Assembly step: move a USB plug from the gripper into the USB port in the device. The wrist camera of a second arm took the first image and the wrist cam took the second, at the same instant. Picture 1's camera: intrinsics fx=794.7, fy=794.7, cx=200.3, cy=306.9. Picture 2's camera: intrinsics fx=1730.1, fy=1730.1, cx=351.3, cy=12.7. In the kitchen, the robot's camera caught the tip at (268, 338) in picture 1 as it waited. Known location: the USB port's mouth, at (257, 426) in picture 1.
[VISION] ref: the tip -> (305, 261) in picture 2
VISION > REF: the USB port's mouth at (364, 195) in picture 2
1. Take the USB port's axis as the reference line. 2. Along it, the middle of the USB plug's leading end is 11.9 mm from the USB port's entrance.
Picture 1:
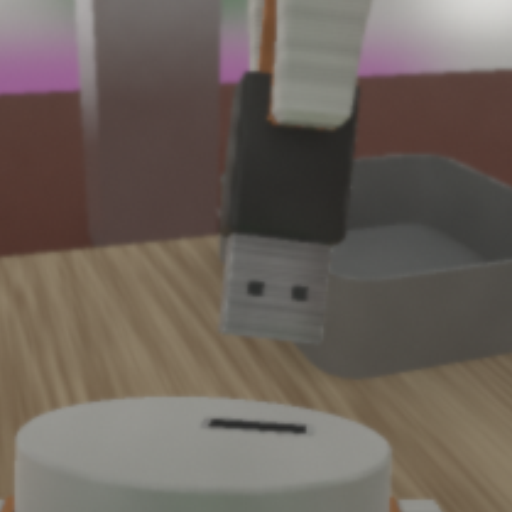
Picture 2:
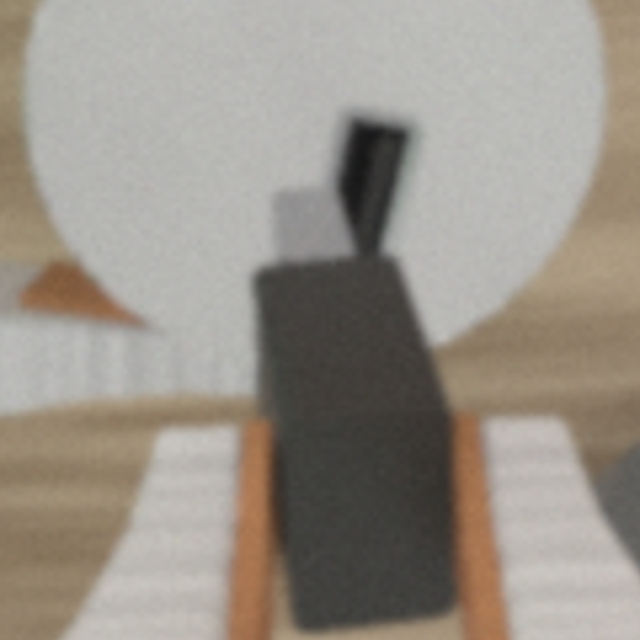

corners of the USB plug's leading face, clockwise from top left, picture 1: (217, 332), (312, 343), (322, 344), (222, 333)
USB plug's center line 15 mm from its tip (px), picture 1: (282, 215)
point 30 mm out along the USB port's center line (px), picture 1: (267, 189)
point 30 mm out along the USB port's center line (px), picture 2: (393, 378)
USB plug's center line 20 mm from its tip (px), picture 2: (345, 419)
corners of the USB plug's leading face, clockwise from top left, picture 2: (270, 189), (334, 183), (339, 332), (277, 338)
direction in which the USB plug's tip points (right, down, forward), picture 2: [-0.15, -0.34, 0.93]
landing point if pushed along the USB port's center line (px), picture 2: (301, 198)
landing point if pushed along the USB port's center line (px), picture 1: (264, 435)
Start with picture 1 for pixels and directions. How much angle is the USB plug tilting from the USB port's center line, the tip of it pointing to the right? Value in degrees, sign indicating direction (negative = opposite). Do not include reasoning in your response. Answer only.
-3.5
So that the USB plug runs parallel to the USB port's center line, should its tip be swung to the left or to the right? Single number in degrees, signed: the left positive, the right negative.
-3.5
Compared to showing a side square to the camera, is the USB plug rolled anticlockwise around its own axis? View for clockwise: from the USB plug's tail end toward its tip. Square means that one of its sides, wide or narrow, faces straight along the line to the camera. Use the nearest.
yes
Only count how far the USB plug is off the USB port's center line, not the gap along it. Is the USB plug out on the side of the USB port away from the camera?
No
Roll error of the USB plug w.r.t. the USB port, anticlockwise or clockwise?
anticlockwise
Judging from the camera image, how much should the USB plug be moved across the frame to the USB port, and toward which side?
0.9 mm toward the left
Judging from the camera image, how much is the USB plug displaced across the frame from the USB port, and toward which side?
0.9 mm toward the right
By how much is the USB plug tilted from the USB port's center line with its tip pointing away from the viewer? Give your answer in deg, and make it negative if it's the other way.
-6.1
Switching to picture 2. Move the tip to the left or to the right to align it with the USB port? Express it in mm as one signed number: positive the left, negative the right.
-4.9
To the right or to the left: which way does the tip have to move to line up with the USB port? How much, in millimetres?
4.9 mm right
